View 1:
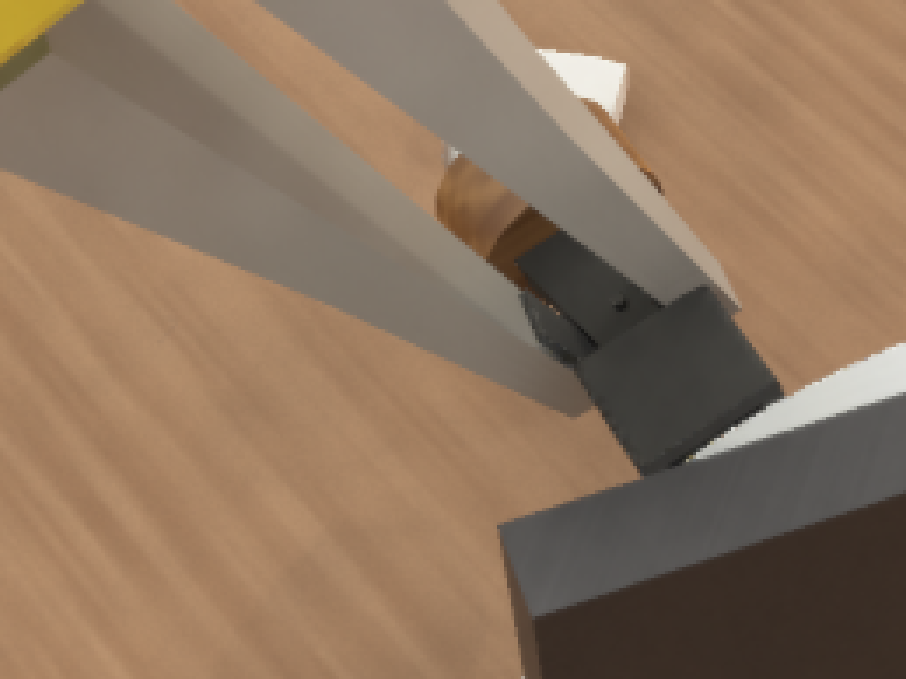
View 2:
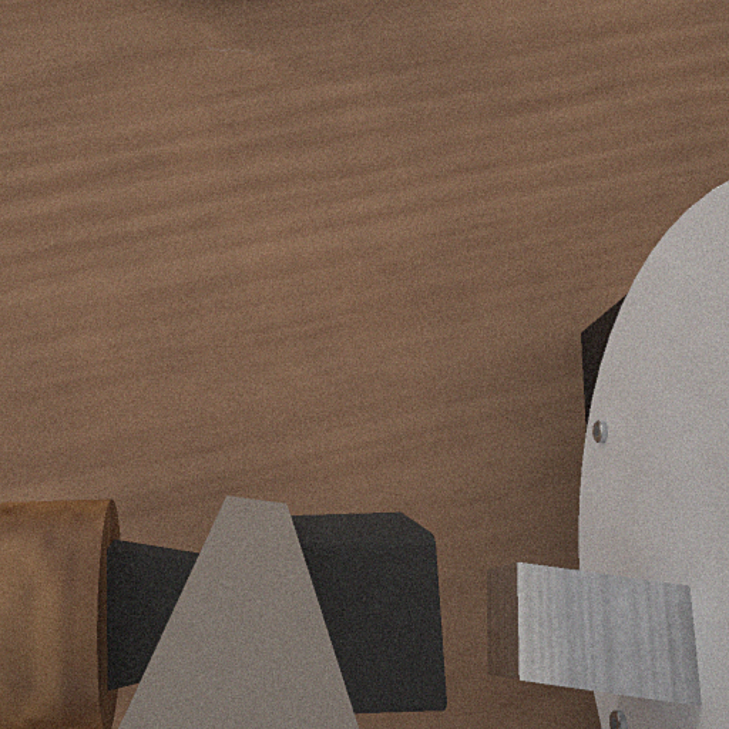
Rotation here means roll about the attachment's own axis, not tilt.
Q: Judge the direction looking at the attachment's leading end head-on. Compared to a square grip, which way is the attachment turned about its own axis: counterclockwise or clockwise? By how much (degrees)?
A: 14 degrees clockwise

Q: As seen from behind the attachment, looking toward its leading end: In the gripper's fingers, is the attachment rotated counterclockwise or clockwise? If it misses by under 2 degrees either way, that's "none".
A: Counterclockwise

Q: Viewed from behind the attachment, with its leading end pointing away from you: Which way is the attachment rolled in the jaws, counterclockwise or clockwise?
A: Counterclockwise
